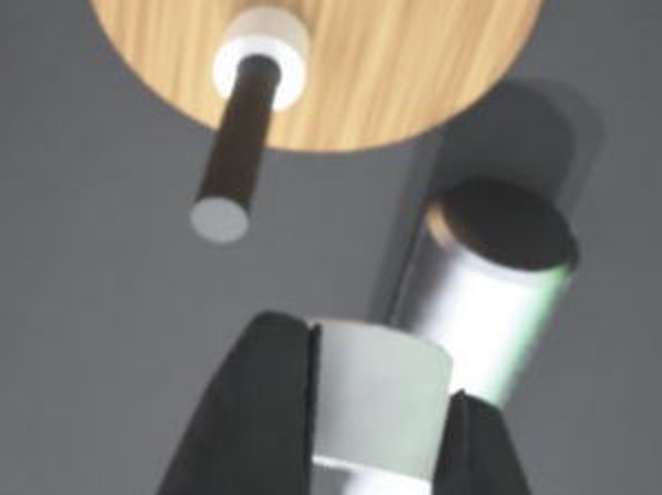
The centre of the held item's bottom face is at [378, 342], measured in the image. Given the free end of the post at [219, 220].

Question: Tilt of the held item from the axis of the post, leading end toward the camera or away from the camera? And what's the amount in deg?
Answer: Toward, 32 degrees
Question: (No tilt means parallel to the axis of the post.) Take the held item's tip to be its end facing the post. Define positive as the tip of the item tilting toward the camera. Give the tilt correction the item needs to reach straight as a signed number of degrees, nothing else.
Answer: -32
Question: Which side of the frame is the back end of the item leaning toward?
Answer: Left
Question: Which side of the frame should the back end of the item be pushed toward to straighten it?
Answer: Right
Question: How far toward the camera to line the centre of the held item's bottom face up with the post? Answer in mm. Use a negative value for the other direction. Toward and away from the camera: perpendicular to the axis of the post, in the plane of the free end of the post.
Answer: -16
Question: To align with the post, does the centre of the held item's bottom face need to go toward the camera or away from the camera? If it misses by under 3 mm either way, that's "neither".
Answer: Away
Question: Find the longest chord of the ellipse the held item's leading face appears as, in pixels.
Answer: 161 px
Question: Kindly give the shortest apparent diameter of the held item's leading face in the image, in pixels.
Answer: 31 px
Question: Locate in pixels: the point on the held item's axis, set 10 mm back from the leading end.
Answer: [354, 449]
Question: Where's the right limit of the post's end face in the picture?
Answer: [247, 224]
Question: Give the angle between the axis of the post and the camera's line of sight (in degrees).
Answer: 42 degrees
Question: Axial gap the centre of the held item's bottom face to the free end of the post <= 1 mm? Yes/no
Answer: No
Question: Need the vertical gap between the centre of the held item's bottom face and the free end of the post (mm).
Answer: 31 mm
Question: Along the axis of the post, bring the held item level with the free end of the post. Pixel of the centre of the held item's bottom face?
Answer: [387, 144]
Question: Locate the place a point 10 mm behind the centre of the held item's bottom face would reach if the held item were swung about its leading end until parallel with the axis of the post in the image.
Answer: [373, 432]
